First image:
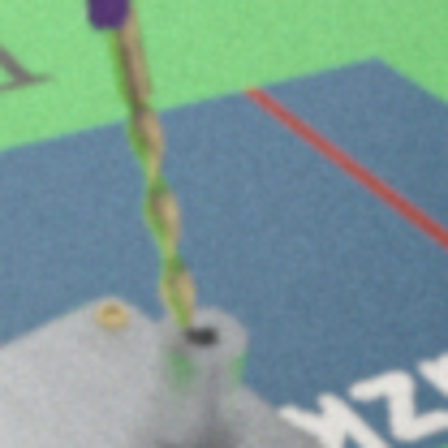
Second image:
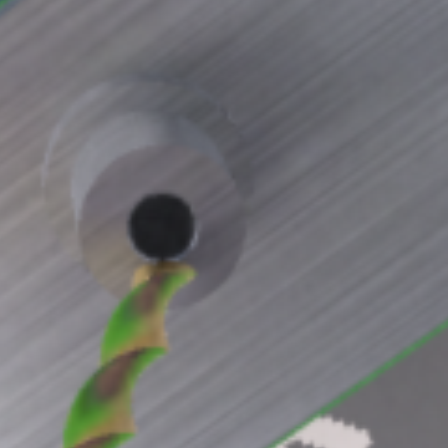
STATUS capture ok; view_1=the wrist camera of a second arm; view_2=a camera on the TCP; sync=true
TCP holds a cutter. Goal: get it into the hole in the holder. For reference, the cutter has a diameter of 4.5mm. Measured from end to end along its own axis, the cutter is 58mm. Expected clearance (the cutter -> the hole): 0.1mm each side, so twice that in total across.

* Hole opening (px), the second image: (162,228)
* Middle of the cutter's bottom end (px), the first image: (183,321)
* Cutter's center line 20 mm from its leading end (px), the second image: (105,414)
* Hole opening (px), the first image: (202,334)
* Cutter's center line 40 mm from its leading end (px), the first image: (124,41)
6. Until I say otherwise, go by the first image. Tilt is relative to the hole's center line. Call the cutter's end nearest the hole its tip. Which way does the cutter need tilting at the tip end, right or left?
Left
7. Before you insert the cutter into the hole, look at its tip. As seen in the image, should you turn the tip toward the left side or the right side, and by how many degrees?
The left side, 17.7 degrees
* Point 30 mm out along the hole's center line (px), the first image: (232,147)
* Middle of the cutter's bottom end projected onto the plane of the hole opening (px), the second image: (162,267)
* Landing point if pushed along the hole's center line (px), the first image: (181,334)
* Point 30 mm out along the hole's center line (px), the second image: (195,328)
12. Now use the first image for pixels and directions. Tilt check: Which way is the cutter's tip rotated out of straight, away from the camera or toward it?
The tip is rotated 10.6° toward the camera.
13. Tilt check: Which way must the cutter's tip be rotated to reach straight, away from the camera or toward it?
The tip must be rotated 10.6° away from the camera.
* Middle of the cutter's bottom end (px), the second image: (164,274)
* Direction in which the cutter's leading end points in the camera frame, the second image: [0.23, -0.55, 0.81]
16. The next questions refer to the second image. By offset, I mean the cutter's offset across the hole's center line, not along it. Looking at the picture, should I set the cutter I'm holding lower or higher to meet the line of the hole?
higher
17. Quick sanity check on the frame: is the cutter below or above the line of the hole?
Below
